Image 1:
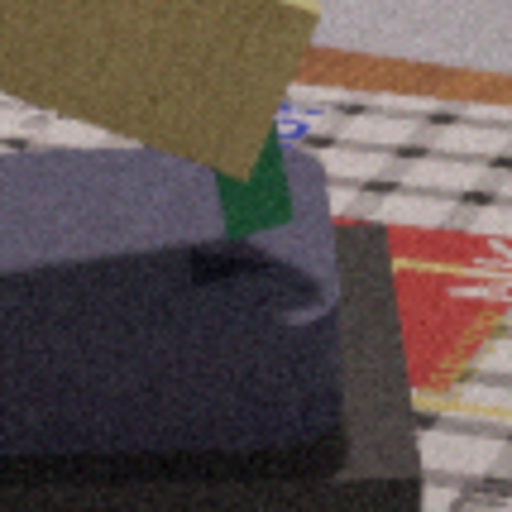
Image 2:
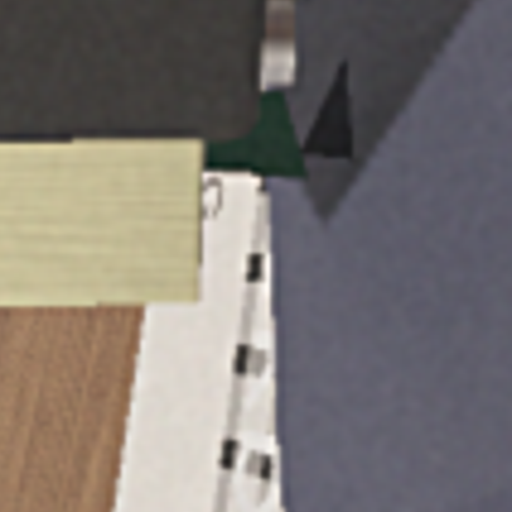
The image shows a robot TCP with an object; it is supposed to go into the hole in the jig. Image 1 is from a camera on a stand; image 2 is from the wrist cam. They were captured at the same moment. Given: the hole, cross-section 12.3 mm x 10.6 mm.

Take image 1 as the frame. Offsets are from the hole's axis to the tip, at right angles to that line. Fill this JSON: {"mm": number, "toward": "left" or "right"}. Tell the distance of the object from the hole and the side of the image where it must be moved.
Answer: {"mm": 4, "toward": "left"}
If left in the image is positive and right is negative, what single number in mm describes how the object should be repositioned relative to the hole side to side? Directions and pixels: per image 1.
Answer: +4 mm
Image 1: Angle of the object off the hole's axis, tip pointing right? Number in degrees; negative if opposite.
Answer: 9.8
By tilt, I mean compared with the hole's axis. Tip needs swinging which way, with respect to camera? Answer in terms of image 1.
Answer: Away from the camera.
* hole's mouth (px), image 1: [220, 267]
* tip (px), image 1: [249, 230]
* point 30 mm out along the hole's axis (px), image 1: [214, 38]
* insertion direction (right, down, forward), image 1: [0.05, 0.92, 0.38]
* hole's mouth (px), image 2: [331, 122]
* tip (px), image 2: [279, 148]
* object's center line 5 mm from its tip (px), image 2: [240, 145]
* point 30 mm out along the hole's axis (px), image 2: [47, 55]
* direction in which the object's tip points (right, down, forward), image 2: [0.81, 0.08, 0.59]
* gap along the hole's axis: 4 mm
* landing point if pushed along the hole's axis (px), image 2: [314, 156]
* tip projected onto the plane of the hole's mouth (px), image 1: [250, 260]
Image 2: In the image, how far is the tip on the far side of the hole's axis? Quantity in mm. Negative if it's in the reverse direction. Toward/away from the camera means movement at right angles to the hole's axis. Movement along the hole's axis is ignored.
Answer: 2
